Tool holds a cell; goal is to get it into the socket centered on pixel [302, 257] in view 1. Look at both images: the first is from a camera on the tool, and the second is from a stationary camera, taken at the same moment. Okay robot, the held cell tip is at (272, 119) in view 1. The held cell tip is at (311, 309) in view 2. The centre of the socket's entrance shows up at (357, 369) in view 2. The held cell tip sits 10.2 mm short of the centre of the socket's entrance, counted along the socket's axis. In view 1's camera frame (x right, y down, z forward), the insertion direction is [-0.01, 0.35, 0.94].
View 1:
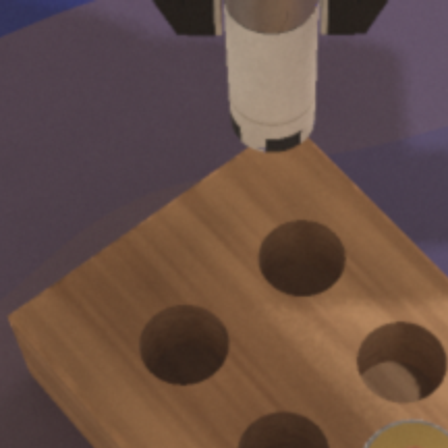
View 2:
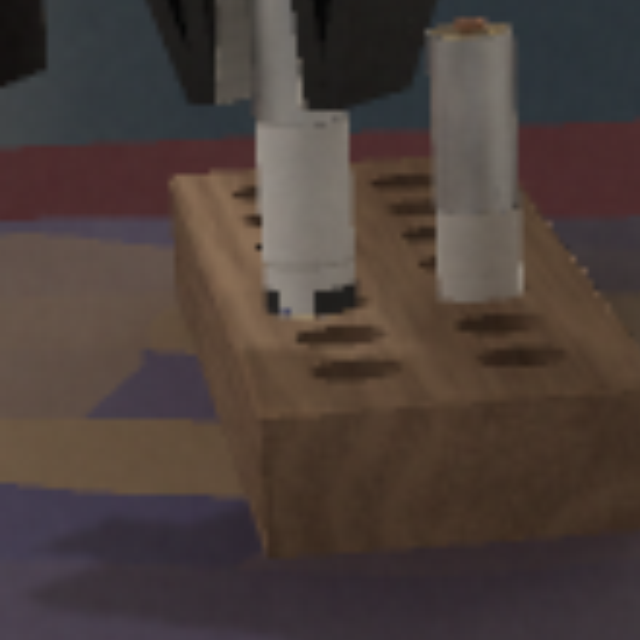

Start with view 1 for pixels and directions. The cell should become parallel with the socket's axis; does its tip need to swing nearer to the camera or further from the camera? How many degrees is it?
Further, 0.5 degrees
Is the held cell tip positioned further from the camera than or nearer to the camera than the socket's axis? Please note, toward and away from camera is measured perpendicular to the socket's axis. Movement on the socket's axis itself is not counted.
Further
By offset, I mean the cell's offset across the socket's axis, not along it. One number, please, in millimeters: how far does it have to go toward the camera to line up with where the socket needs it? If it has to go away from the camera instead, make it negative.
+13.8 mm
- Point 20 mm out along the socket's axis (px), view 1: (304, 168)
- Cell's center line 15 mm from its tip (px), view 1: (271, 38)
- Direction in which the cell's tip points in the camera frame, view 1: [-0.01, 0.36, 0.93]
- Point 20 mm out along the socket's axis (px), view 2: (348, 200)
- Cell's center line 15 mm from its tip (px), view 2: (304, 179)
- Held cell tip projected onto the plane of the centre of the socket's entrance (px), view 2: (316, 397)
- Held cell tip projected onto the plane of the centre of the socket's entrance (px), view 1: (273, 166)
